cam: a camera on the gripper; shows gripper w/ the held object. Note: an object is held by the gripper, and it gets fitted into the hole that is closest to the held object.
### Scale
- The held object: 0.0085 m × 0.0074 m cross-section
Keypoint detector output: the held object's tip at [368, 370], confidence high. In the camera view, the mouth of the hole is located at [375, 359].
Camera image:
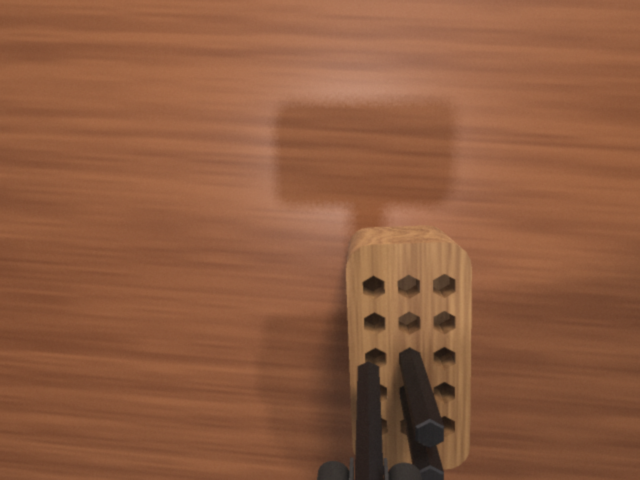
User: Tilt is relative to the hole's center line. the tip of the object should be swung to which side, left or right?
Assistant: left

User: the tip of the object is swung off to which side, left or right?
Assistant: right

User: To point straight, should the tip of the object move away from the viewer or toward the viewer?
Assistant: away

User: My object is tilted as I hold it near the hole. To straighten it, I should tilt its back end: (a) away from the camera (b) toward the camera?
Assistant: b

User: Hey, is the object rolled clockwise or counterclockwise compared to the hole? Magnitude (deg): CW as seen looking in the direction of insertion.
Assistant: 0°
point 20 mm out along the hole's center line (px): [378, 386]
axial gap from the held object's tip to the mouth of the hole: 8.6 mm
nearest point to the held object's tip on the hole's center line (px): [376, 369]
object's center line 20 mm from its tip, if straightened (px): [370, 400]
